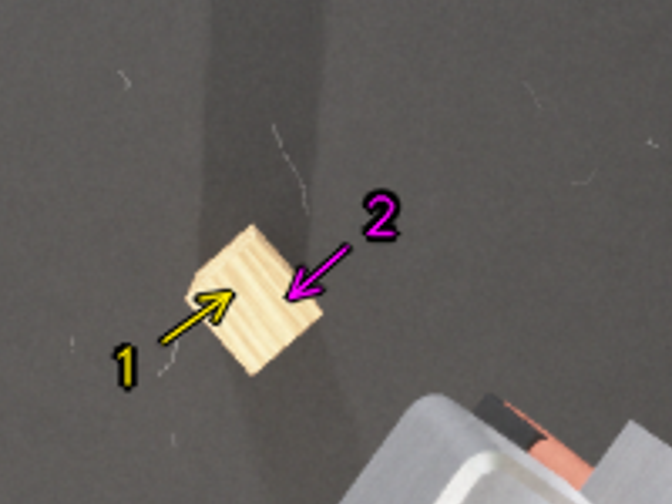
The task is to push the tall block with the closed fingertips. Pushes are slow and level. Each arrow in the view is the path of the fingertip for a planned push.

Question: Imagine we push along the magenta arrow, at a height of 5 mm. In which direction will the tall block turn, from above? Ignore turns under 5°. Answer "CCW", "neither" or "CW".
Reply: CW
